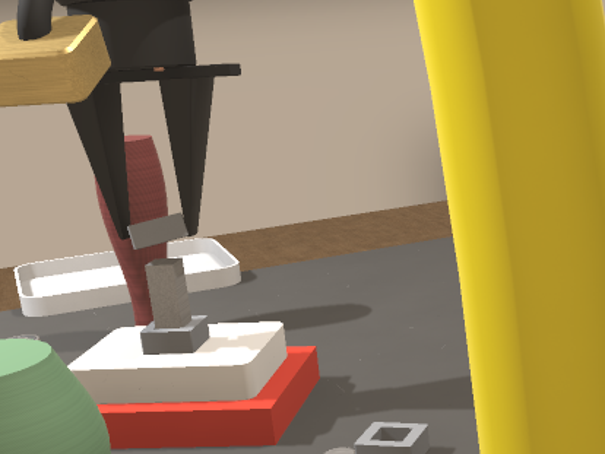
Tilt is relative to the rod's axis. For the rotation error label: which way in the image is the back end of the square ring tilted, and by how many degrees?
Left, 8°
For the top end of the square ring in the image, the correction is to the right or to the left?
right
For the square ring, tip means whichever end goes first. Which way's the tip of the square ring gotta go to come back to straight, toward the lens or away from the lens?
Away
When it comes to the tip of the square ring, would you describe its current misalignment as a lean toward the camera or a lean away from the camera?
Toward
